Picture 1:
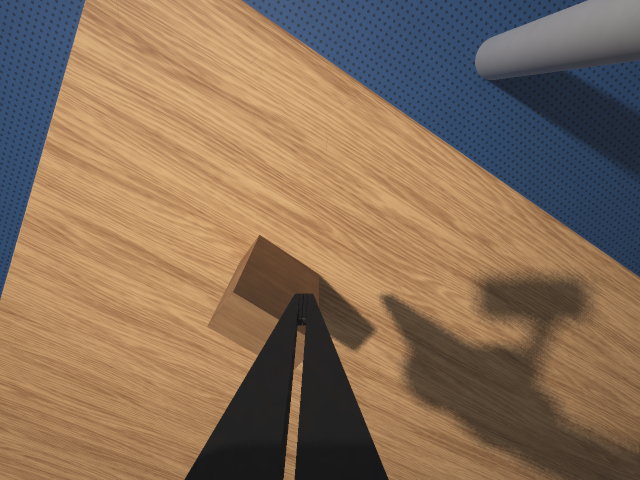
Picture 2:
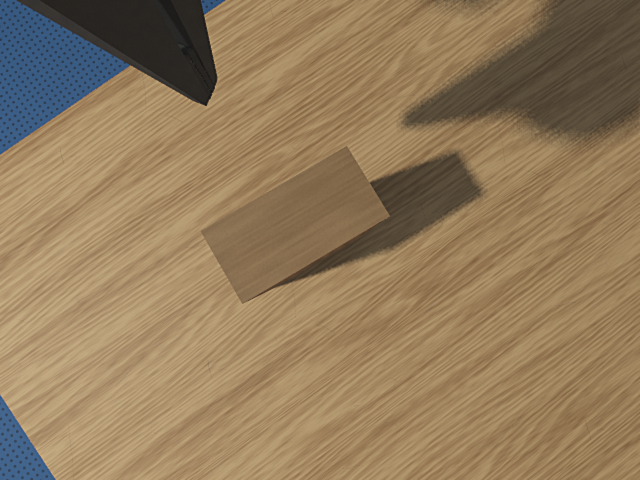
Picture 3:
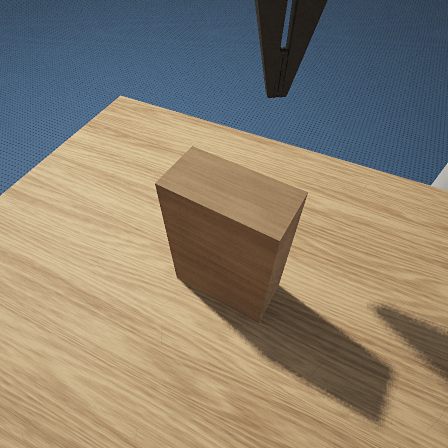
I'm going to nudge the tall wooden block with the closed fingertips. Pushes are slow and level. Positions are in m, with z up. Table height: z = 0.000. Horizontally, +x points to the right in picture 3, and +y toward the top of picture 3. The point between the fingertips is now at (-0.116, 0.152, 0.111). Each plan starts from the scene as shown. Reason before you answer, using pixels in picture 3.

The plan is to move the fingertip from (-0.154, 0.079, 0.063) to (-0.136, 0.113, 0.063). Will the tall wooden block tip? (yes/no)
Center of mass: (228, 244)
Path: (196, 278) to (233, 219)
The push is 0.063 m up, and the edge of the base is 0.015 m past the center of mass.
Tipping takes table friction over about 0.2, and most tables have more.
Answer: yes

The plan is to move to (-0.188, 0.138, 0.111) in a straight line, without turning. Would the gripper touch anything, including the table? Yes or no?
Path of the gripper's tip: (275, 95) to (122, 111)
Height above the table: 0.111 m to 0.111 m
Nothing is in the way.
Answer: No

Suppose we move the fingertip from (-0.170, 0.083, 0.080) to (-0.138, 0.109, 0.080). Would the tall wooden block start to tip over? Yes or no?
Center of mass: (228, 244)
Path: (157, 250) to (228, 204)
The push is 0.080 m up, and the edge of the base is 0.018 m past the center of mass.
Tipping takes table friction over about 0.2, and most tables have more.
Answer: Yes

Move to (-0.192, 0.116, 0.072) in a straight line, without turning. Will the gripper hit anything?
Path of the gripper's tip: (275, 95) to (123, 204)
Height above the table: 0.111 m to 0.072 m
After 0.047 m, a finger hits the tall wooden block at (197, 149).
Answer: Yes.

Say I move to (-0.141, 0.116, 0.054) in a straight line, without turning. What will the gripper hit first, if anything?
Path of the gripper's tip: (275, 95) to (222, 226)
Height above the table: 0.111 m to 0.054 m
After 0.043 m, a finger hits the tall wooden block at (229, 161).
Answer: The tall wooden block

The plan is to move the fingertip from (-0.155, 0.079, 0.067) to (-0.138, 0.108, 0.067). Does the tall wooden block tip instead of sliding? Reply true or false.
Center of mass: (228, 244)
Path: (191, 273) to (229, 222)
The push is 0.067 m up, and the edge of the base is 0.015 m past the center of mass.
Tipping takes table friction over about 0.2, and most tables have more.
Answer: true
